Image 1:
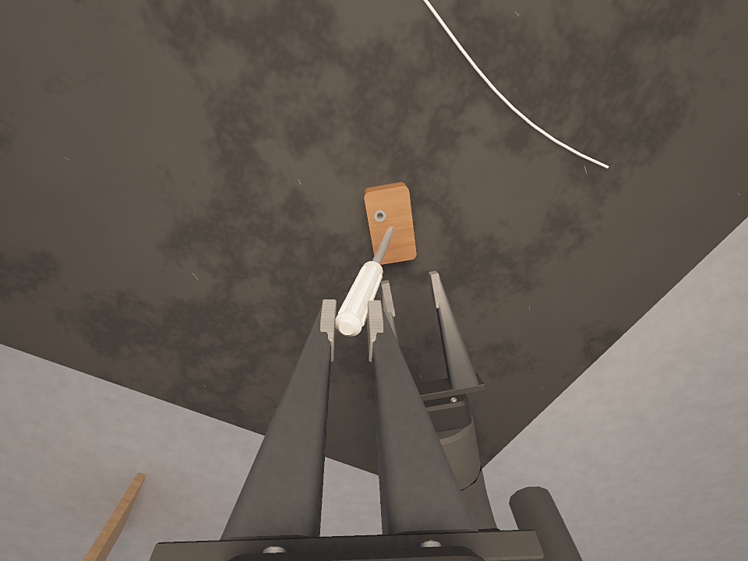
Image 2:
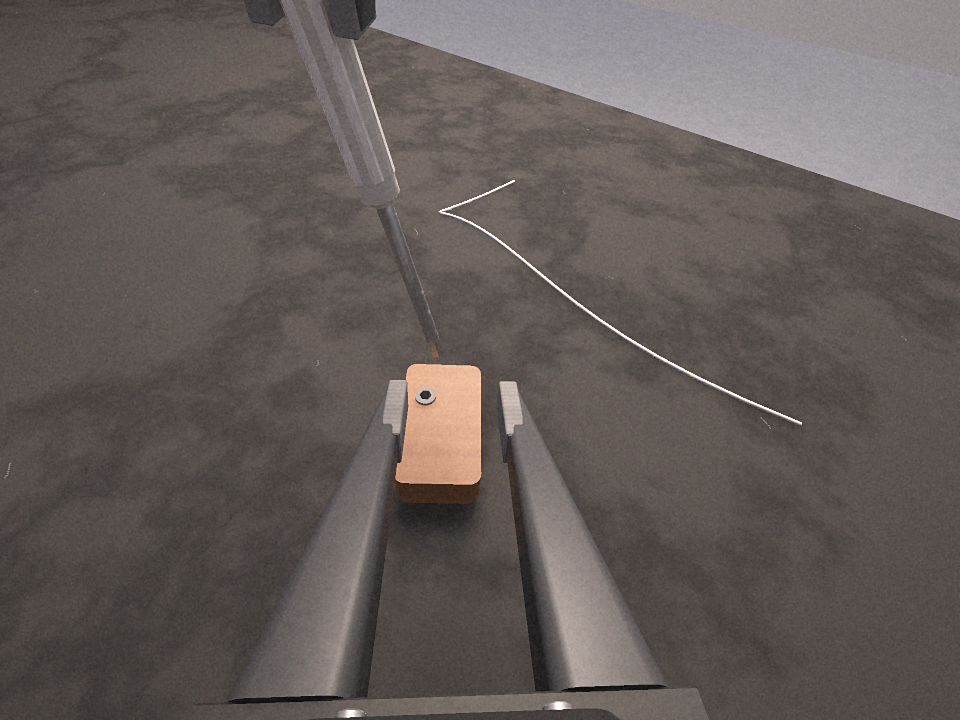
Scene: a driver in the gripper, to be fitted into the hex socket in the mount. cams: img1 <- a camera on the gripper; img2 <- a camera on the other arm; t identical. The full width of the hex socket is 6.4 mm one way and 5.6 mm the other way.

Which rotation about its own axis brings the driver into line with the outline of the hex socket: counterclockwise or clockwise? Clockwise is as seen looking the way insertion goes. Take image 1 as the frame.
counterclockwise
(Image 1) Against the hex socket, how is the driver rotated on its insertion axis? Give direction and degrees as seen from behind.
Clockwise 12.4°
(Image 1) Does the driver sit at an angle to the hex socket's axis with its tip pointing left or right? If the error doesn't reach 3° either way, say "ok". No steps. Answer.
right
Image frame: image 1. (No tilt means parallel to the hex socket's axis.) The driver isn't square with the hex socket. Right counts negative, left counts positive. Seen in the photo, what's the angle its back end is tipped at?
12.9°
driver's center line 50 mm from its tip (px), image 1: (380, 252)
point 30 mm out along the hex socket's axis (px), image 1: (381, 225)
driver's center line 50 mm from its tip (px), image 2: (406, 266)
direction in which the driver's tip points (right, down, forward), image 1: [0.20, -0.46, 0.86]
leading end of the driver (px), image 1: (391, 229)
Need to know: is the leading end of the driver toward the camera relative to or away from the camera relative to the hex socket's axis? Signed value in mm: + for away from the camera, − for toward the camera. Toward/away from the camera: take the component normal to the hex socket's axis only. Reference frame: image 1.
3.3
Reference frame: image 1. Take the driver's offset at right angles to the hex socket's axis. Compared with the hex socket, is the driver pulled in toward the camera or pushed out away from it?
Pushed out
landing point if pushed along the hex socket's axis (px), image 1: (388, 217)
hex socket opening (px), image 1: (380, 215)
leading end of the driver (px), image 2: (437, 353)
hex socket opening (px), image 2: (425, 394)
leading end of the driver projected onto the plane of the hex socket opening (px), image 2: (438, 399)
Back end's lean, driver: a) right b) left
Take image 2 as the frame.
b
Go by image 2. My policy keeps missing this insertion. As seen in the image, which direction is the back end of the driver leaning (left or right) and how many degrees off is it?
Left, 12.8 degrees
